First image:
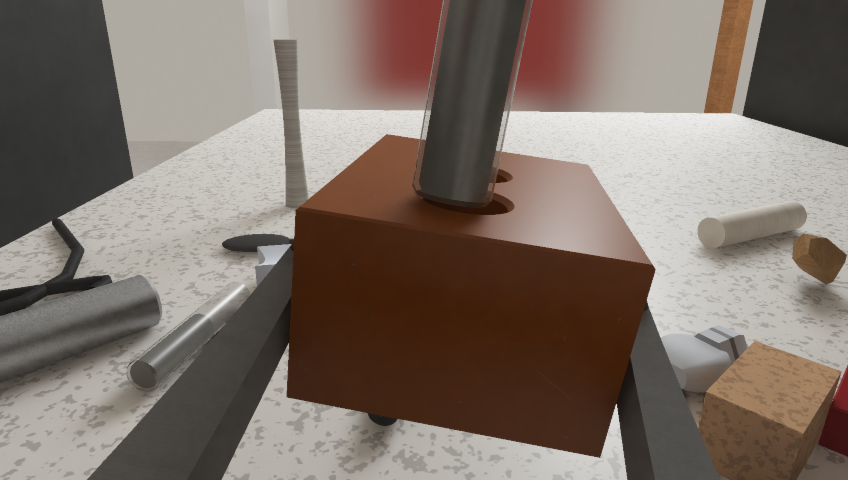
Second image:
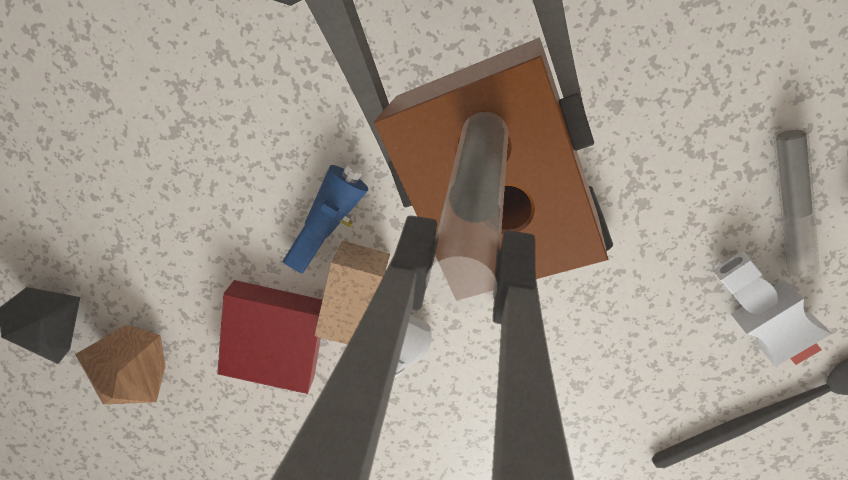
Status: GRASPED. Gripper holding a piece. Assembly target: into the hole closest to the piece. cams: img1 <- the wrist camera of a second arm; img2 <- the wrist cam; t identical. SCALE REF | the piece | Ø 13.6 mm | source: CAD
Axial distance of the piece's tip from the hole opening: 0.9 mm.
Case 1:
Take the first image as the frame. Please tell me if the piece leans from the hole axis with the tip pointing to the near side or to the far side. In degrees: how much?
near side, 6.4°
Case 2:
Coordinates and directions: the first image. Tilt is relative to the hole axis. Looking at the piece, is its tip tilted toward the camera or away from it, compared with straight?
toward
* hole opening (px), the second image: (482, 147)
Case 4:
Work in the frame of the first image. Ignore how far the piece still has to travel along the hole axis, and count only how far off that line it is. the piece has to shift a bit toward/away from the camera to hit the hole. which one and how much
away, 4.1 mm
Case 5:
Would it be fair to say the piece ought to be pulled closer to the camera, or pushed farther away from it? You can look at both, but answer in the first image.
pushed
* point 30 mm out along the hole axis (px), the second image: (473, 184)
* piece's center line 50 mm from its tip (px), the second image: (470, 223)
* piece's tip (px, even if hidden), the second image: (485, 132)
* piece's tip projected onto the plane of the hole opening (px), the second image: (485, 131)
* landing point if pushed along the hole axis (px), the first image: (450, 203)
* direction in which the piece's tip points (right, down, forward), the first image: [-0.17, 0.95, 0.25]
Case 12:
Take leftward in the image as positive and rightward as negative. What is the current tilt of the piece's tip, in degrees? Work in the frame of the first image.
2.0°
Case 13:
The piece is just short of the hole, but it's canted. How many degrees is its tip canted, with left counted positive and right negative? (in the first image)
+2.0°
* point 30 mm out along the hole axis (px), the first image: (494, 16)
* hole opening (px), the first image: (466, 198)
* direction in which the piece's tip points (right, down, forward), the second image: [0.15, -0.56, 0.82]
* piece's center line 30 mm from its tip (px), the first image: (485, 10)
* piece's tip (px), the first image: (450, 198)
